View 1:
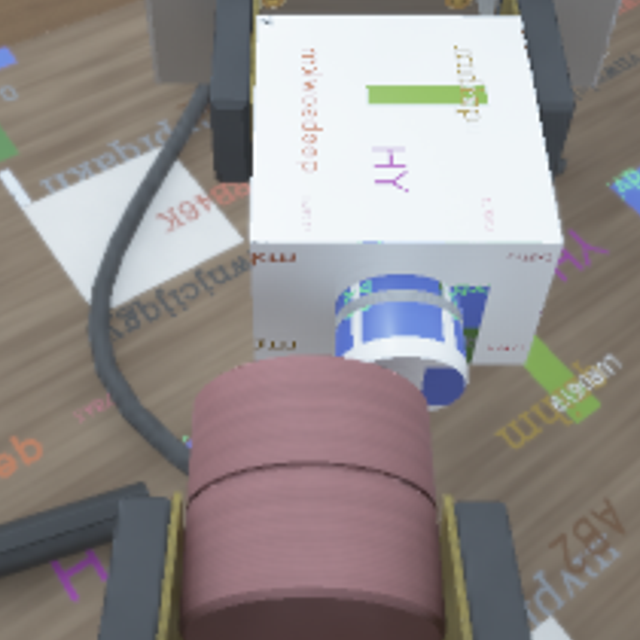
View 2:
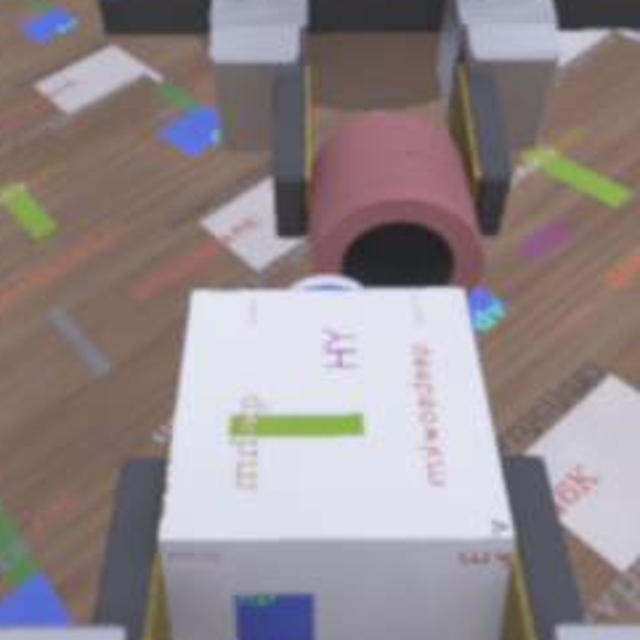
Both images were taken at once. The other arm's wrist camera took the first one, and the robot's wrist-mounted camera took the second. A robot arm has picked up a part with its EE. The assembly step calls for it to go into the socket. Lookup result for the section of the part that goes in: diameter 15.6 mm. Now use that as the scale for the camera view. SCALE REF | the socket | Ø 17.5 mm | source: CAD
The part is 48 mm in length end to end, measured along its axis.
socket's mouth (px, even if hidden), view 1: (310, 410)
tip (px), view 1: (402, 387)
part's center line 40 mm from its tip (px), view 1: (385, 126)
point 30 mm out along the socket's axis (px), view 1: (308, 194)
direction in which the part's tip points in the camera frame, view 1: [-0.01, 0.73, -0.68]
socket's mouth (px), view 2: (397, 266)
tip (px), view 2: (326, 313)
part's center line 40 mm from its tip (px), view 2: (333, 555)
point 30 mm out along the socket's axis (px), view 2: (417, 422)
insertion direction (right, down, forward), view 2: [0.00, -0.50, 0.87]
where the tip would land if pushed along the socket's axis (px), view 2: (325, 289)
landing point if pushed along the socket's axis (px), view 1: (405, 429)
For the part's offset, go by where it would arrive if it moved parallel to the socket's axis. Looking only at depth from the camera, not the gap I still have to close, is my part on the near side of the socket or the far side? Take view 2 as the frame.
It's on the far side.
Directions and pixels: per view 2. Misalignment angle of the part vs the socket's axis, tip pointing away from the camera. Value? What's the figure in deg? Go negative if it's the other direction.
0.0
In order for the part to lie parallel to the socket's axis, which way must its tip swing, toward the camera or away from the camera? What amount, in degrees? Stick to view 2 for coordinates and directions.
0.0°
